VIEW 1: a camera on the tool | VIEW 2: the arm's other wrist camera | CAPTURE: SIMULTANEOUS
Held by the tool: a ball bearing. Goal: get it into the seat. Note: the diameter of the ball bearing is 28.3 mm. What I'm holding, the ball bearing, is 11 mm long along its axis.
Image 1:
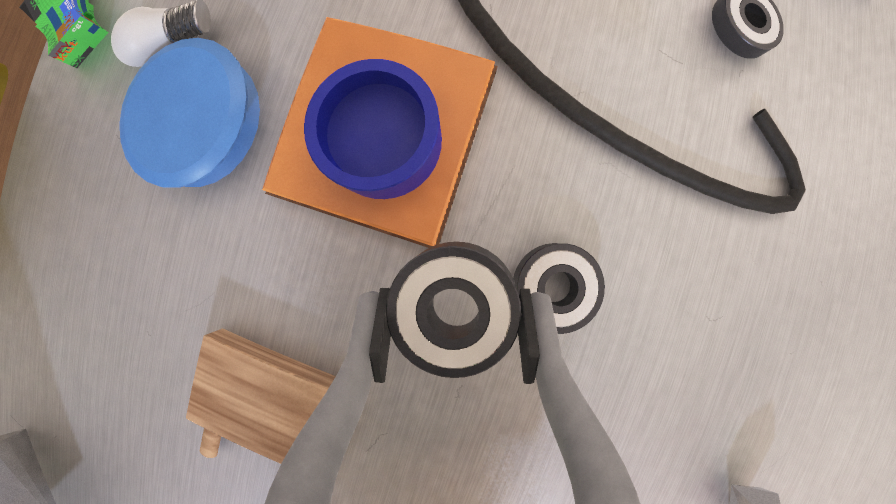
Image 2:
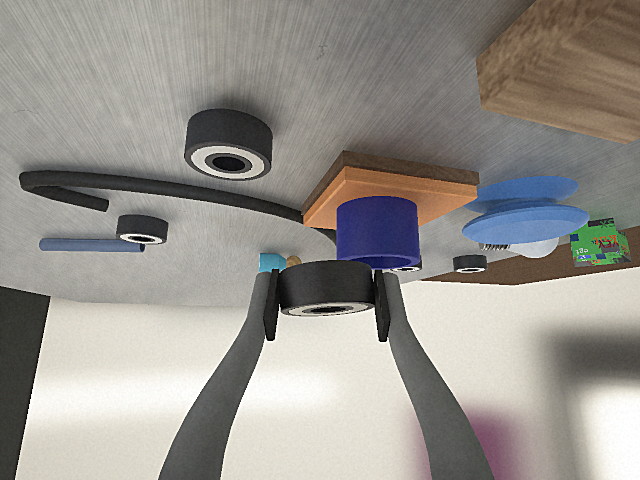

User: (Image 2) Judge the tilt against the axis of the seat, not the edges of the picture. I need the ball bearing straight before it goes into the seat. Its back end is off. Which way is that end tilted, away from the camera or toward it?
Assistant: Toward the camera.
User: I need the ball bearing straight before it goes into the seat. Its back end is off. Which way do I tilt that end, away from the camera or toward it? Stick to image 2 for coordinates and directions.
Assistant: Away from the camera.
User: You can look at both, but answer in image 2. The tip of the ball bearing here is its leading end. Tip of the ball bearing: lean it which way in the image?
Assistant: Right
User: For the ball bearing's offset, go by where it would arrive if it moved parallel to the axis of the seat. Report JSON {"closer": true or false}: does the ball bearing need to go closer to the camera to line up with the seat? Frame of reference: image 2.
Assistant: {"closer": false}
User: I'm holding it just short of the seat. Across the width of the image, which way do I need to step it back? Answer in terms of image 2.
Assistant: To the right.
